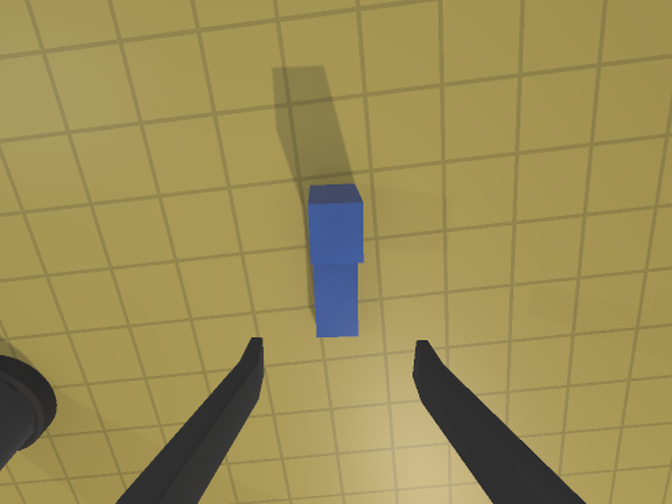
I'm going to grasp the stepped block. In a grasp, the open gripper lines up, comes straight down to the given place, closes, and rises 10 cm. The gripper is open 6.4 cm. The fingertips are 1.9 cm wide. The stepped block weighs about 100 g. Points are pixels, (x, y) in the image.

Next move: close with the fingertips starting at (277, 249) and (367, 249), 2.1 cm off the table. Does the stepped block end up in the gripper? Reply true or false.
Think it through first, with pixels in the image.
Way in: clear.
The fingers overlap it by 3.7 cm from their tips.
Width at the pads: 3.2 cm
Once gripped, the pads press on it head-on.
Weight: about 100 g
Center of mass: (335, 247), 0.3 cm horizontally from the middle of where it's gripped
The pads can hold that.
Answer: true
